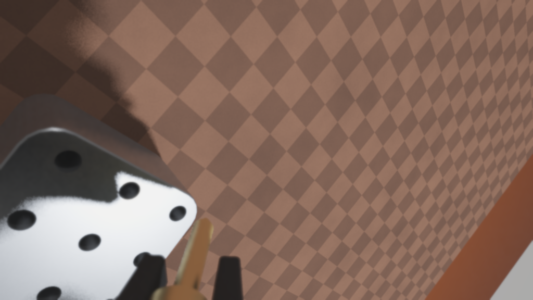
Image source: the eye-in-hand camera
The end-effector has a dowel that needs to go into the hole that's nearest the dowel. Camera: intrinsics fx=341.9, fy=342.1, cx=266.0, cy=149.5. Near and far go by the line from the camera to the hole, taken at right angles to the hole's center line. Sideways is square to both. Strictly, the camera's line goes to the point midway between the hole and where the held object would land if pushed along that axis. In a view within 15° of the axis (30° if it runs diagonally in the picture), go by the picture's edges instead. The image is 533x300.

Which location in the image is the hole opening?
[177, 213]
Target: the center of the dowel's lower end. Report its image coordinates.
[205, 220]
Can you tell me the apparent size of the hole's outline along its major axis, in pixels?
20
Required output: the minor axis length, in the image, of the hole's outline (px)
15
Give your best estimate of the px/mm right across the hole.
2.5
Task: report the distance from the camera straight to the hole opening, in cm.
15.3 cm
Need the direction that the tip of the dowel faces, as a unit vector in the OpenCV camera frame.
[0.00, -0.39, 0.92]
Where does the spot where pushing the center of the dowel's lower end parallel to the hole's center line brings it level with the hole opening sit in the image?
[187, 198]
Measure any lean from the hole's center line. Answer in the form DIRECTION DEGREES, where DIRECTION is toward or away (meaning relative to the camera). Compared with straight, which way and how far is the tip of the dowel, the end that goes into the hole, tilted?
away 18
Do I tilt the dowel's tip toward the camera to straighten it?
Yes.
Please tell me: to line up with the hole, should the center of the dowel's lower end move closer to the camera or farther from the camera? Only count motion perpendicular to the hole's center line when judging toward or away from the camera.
Farther
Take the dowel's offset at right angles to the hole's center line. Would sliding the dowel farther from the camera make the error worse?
No
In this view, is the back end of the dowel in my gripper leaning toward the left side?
Yes
